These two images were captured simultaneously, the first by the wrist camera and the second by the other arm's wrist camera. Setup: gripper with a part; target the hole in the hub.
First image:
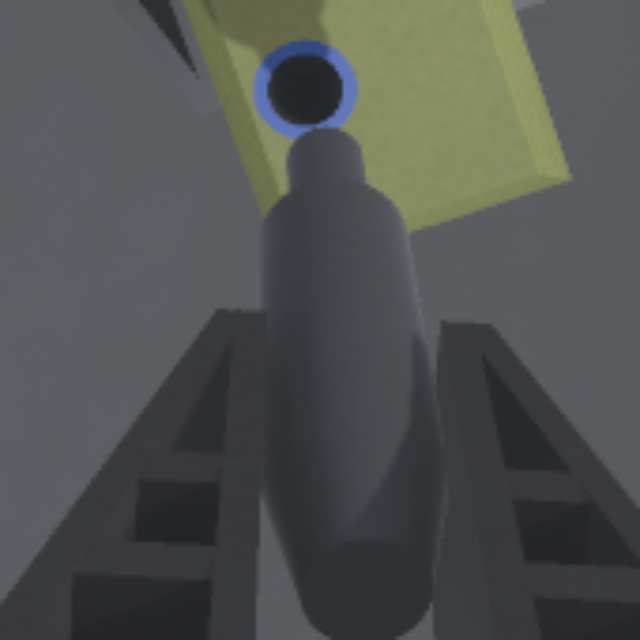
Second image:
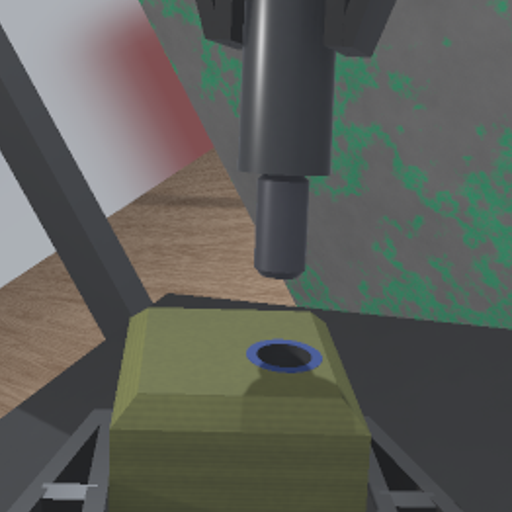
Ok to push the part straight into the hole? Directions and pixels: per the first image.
No. Swing the part's back end 8 degrees closer to the camera, pivoting on its tip. Shift the part 1.3 mm left and 1.9 mm closer to the camera. Then guide it straight in.
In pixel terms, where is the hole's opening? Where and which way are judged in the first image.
(305, 90)
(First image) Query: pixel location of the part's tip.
(324, 154)
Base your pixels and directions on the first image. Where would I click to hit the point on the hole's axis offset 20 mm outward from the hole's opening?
(306, 202)
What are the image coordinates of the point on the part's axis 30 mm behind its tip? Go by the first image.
(353, 451)
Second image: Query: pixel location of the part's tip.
(279, 275)
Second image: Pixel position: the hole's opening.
(284, 355)
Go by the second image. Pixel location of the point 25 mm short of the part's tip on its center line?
(289, 40)
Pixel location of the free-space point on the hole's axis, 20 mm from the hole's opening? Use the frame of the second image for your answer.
(293, 169)
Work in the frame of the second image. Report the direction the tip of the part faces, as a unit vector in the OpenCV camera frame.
[-0.04, 1.00, 0.00]
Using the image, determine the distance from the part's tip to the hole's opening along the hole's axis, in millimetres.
7.9 mm
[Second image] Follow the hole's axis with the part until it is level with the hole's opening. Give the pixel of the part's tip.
(275, 346)
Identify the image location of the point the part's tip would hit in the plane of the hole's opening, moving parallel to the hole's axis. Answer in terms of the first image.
(322, 113)
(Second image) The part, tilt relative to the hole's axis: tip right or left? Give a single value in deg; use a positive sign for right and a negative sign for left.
0
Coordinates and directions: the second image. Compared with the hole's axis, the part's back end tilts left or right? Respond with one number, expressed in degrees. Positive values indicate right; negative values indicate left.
0
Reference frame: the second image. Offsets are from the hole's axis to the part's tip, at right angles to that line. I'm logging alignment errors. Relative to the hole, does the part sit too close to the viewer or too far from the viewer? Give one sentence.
It sits too far from the viewer.
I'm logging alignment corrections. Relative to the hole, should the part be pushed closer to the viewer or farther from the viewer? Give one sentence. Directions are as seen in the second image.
It should be pushed closer to the viewer.
